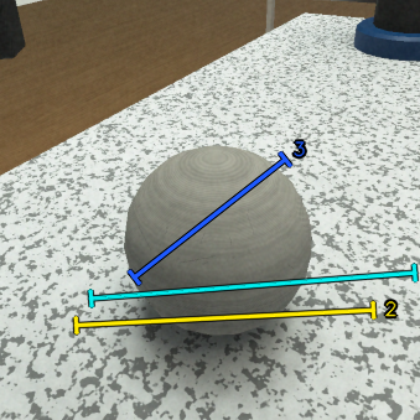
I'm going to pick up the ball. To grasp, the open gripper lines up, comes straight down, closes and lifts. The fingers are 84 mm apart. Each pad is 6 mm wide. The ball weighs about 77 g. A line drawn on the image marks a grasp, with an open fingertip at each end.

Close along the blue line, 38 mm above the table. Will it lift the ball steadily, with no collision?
Yes
